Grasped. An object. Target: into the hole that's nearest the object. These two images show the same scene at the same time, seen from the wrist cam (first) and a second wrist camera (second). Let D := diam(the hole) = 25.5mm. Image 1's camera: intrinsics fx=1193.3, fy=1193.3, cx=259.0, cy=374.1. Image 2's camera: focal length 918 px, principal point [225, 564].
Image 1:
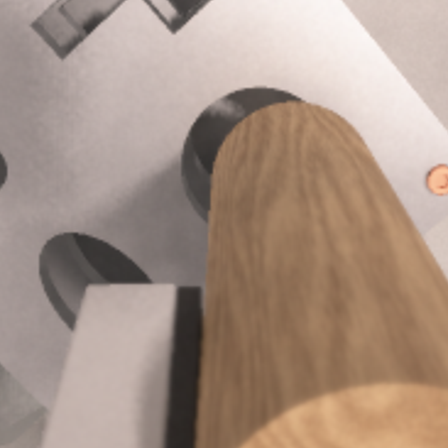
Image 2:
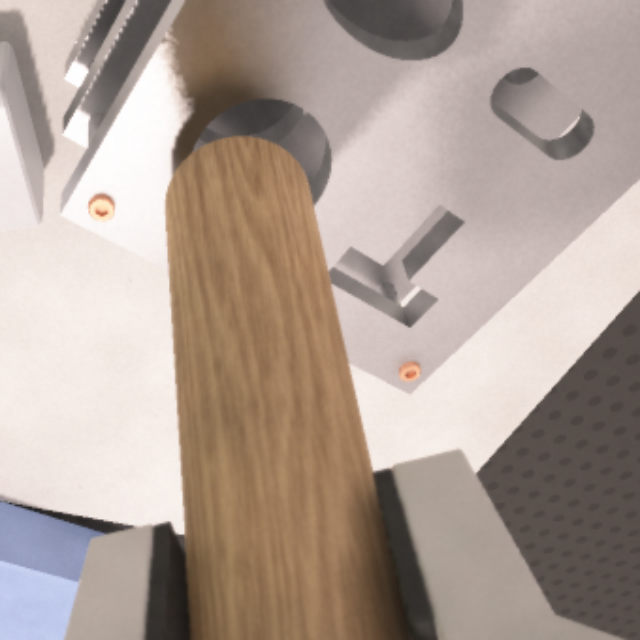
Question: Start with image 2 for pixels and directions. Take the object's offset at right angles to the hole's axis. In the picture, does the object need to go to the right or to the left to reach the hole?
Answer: It needs to go to the right.
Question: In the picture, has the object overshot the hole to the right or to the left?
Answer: It has overshot to the left.
